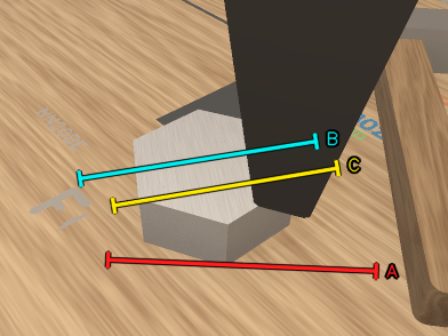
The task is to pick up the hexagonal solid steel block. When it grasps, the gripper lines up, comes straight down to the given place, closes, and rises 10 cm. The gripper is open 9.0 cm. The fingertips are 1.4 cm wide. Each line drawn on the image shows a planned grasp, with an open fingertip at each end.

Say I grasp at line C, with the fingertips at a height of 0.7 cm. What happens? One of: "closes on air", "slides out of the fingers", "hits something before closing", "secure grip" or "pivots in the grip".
secure grip
